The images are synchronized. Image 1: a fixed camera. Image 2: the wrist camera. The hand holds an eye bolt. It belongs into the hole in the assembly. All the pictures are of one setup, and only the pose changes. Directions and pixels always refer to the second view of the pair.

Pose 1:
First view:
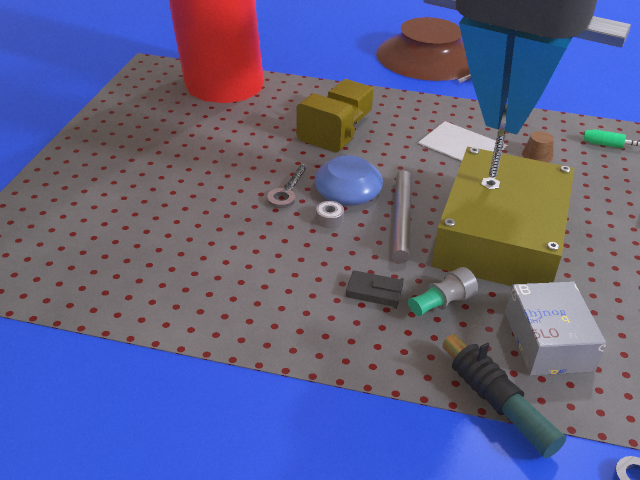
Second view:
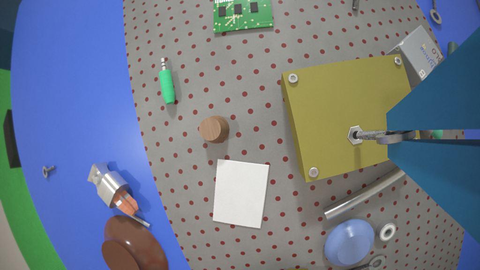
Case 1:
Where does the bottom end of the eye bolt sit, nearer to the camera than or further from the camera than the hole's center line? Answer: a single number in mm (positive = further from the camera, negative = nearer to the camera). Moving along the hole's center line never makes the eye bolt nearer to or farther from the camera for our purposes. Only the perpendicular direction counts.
-0.1
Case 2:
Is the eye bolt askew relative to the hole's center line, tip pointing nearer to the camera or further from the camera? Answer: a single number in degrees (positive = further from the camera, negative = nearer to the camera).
0
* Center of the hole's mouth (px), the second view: (356, 135)
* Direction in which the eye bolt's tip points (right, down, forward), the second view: [0.16, -0.01, 0.99]
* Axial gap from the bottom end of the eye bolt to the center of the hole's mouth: 5.0 mm

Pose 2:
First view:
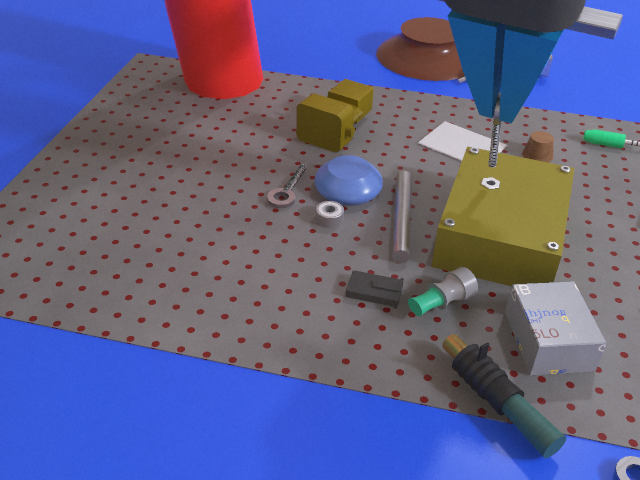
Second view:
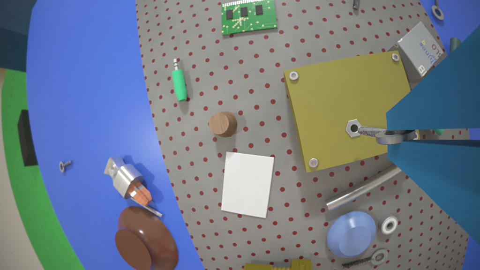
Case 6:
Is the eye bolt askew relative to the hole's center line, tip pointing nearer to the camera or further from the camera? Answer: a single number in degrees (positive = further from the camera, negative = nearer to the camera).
-2
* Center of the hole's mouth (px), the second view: (354, 128)
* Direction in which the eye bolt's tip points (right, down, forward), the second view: [0.19, -0.08, 0.98]
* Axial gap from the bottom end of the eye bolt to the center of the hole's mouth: 12.0 mm

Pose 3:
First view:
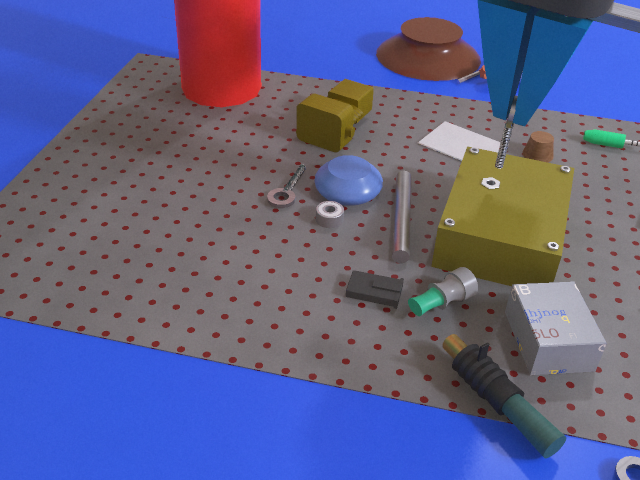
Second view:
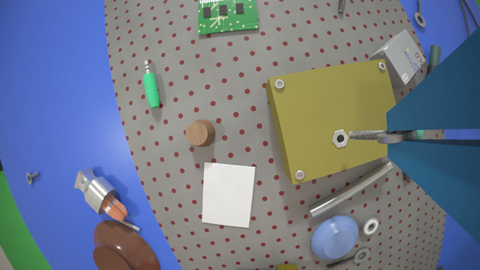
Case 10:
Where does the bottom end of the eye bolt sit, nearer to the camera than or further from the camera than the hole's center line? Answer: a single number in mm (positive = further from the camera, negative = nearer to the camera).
0.6
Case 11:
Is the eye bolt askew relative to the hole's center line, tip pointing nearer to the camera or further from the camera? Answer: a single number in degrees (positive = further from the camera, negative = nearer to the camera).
-3
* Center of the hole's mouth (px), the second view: (340, 138)
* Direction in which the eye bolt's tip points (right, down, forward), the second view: [0.00, 0.00, 1.00]
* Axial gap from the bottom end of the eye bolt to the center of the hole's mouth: 13.6 mm

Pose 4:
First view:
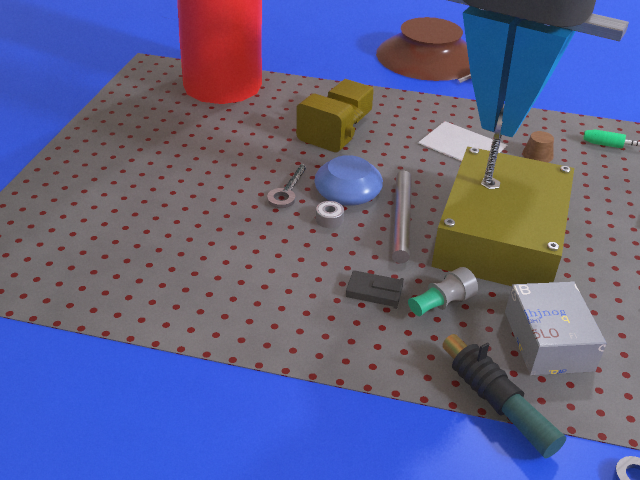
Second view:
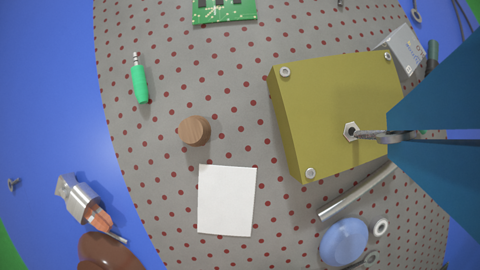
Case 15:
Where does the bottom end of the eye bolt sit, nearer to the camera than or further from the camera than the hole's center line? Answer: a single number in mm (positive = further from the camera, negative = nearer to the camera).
2.4
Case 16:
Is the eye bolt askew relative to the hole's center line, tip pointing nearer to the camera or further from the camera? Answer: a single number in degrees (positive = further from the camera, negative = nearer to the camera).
6
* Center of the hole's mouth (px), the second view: (352, 131)
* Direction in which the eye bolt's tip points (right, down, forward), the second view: [0.10, -0.02, 0.99]
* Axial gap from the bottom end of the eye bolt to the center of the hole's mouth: 1.4 mm

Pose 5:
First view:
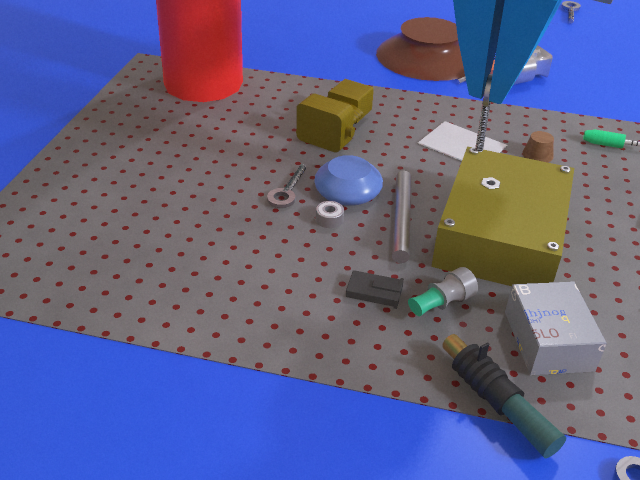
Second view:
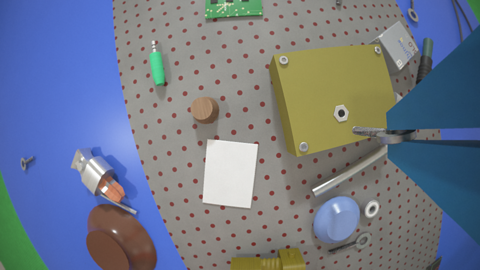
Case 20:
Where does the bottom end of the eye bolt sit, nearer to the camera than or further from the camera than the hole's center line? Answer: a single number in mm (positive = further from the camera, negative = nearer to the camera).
-1.7
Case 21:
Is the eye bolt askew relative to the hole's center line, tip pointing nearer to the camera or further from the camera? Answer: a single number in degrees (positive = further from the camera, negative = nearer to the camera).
3
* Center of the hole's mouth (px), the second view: (341, 113)
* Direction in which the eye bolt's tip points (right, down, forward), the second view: [0.07, -0.07, 0.99]
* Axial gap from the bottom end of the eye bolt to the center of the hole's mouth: 19.2 mm

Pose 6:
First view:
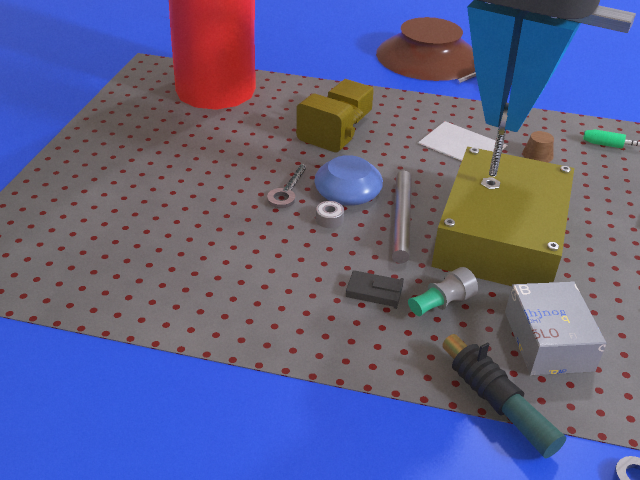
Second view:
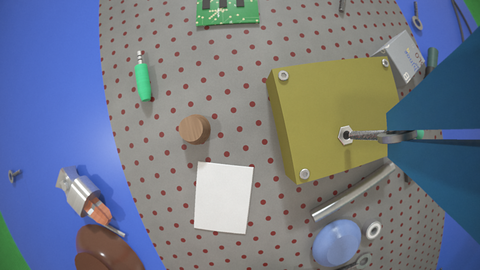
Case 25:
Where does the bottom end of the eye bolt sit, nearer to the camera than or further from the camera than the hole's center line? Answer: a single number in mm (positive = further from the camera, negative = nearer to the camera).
0.0
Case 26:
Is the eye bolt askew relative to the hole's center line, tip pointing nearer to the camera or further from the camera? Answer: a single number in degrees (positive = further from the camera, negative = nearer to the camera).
0
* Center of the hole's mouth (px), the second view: (346, 135)
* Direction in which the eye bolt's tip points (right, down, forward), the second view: [0.00, 0.00, 1.00]
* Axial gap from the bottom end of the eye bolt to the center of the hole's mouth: 5.9 mm
